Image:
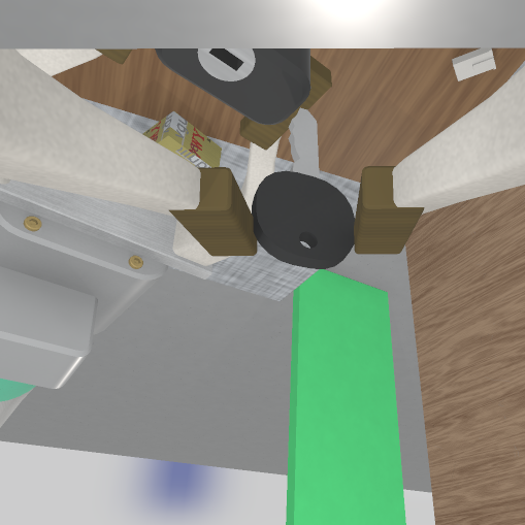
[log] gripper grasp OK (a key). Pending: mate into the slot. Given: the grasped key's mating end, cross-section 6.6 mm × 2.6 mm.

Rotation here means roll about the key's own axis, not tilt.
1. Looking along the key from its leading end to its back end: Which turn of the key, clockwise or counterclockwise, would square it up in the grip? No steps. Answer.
Clockwise
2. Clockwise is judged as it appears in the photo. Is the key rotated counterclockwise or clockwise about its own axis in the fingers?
Clockwise
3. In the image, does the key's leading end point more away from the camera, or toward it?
Away
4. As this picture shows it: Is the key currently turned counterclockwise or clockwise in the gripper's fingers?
Clockwise
